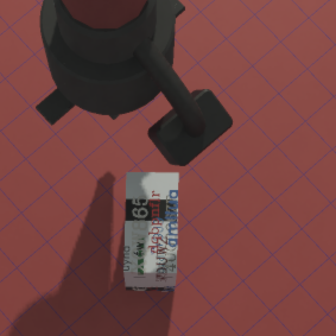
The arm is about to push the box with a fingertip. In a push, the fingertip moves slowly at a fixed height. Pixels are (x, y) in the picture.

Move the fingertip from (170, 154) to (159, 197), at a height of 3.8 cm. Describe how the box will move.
It slides along with almost no turn.
